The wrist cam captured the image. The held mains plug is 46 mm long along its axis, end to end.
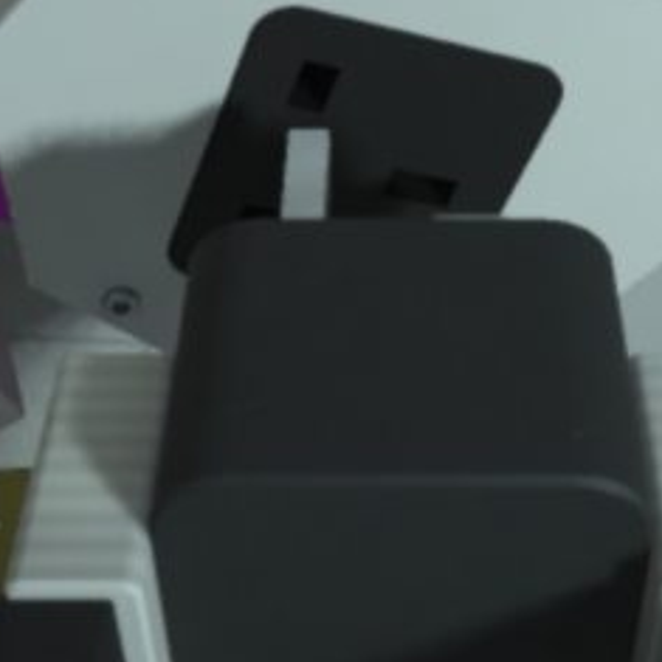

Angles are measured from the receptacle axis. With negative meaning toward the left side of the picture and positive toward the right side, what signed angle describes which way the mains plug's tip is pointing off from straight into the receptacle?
+6°

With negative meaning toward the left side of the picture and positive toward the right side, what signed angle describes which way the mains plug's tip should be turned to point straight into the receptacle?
-6°

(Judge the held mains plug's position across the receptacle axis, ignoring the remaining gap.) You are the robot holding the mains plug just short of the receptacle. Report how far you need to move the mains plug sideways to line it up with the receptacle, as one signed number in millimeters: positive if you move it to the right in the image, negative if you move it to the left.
-3.8 mm

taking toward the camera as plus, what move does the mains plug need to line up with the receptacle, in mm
-2.7 mm

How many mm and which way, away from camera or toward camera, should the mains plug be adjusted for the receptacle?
2.7 mm away from the camera.

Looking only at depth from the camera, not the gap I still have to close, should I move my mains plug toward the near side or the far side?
Toward the far side.

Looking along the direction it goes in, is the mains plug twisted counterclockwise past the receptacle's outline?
Yes.
